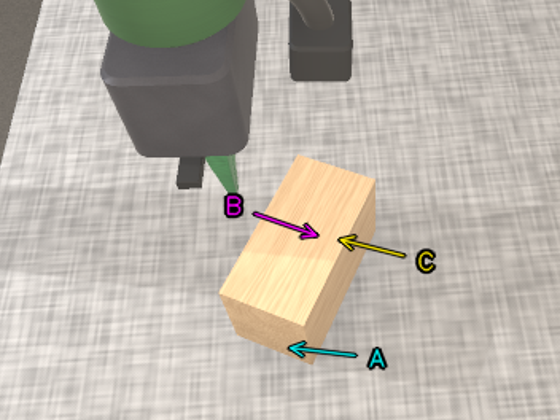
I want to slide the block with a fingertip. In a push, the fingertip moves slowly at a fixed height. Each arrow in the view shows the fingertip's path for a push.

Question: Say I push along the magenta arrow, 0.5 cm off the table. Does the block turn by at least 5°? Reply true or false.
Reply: true
